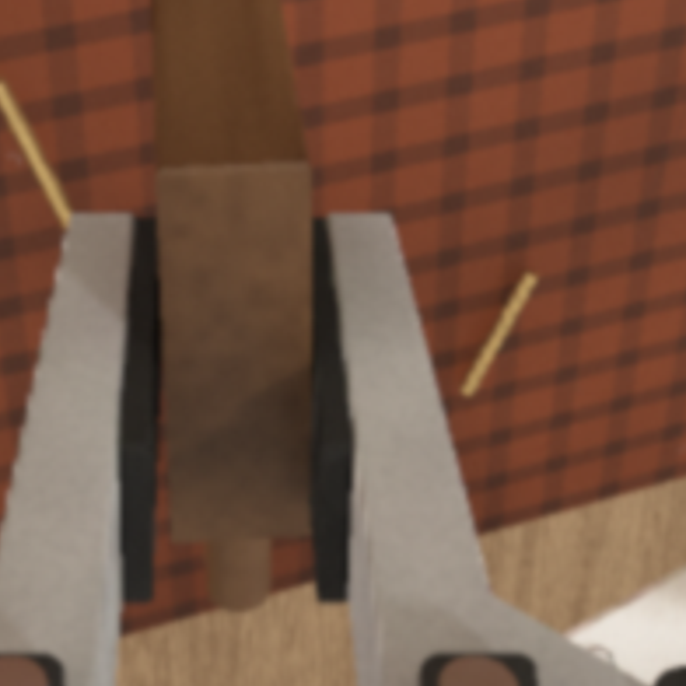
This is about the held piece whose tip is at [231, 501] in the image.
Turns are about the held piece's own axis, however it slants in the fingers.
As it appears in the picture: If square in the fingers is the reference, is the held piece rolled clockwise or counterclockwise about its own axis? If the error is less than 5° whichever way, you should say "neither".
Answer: neither

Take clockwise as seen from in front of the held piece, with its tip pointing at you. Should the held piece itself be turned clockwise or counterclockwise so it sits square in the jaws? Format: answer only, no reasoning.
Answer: counterclockwise
